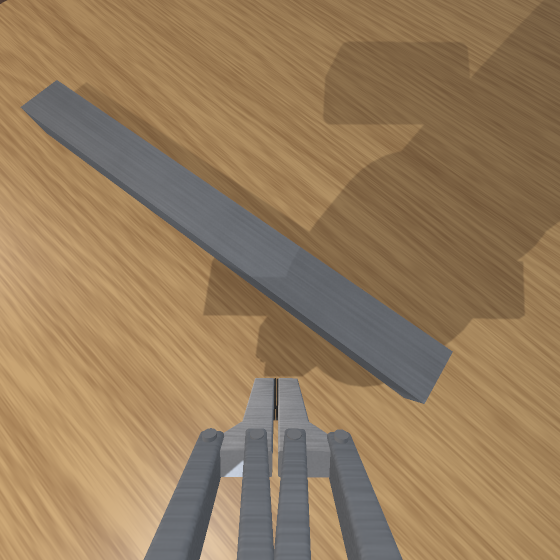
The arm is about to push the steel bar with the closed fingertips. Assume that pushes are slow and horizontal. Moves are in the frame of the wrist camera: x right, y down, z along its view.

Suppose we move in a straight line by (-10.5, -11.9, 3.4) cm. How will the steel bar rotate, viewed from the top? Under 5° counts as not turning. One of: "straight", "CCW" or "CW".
straight

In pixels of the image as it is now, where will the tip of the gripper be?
(101, 166)
